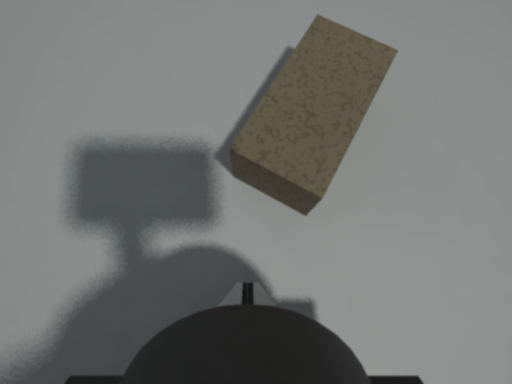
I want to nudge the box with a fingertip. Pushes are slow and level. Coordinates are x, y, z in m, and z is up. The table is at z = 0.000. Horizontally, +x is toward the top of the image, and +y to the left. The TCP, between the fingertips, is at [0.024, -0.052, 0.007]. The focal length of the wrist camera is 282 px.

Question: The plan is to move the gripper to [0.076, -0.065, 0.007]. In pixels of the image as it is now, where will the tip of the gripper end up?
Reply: [275, 180]

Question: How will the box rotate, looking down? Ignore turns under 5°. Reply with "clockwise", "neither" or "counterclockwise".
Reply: neither
